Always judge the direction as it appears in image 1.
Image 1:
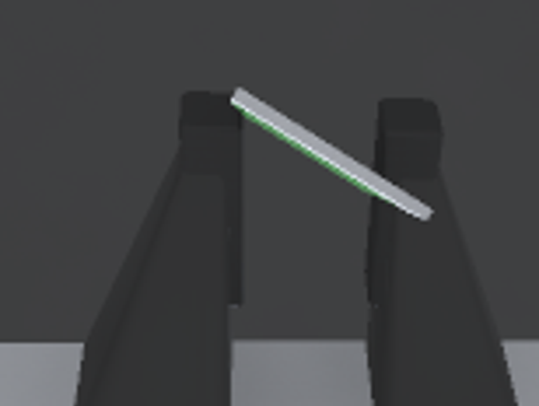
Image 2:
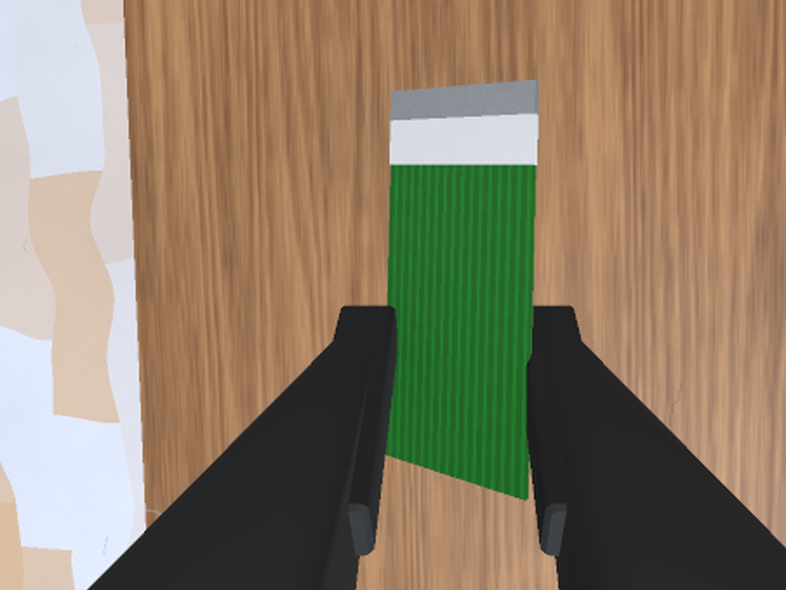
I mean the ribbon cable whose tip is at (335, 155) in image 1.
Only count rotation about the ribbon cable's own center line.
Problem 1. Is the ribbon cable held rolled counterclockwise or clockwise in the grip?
Clockwise
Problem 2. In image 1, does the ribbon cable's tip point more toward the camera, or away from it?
Toward
